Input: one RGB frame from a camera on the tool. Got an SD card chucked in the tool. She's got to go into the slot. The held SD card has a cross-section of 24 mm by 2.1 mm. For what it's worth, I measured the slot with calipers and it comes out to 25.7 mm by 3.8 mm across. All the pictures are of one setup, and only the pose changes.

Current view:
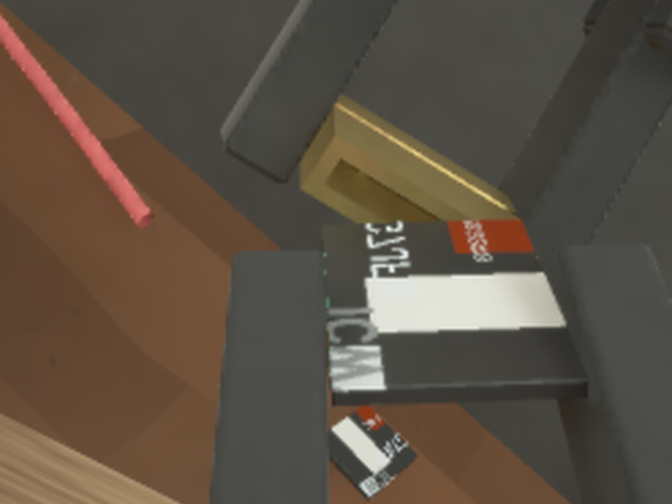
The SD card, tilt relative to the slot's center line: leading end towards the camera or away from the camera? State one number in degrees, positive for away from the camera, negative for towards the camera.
-6

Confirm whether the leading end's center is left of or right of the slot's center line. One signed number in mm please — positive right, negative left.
0.0

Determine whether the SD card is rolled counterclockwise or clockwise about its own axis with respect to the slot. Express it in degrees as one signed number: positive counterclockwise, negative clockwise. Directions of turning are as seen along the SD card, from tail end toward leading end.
33
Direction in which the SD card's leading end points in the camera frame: [-0.04, -0.28, 0.96]

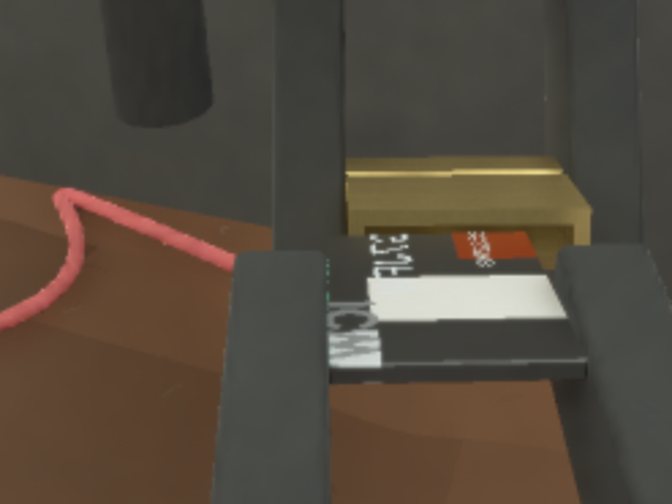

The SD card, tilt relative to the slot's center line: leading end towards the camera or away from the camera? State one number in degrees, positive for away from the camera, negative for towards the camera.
-1

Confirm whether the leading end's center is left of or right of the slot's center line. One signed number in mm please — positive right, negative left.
-5.1

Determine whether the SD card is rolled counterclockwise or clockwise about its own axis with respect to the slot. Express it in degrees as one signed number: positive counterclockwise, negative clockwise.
1
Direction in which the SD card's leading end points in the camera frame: [-0.01, -0.17, 0.99]

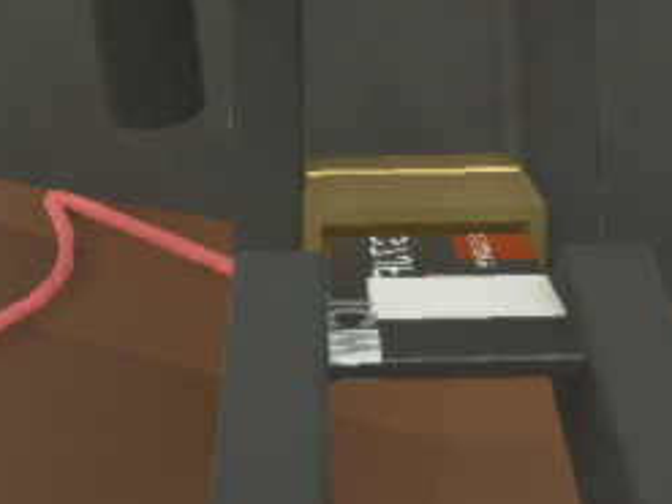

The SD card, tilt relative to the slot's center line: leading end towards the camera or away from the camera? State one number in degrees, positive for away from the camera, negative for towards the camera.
0

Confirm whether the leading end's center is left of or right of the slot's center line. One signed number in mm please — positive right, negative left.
0.0

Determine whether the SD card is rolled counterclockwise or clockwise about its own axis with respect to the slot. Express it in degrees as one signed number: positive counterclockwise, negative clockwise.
0
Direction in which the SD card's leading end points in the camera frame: [-0.01, -0.15, 0.99]
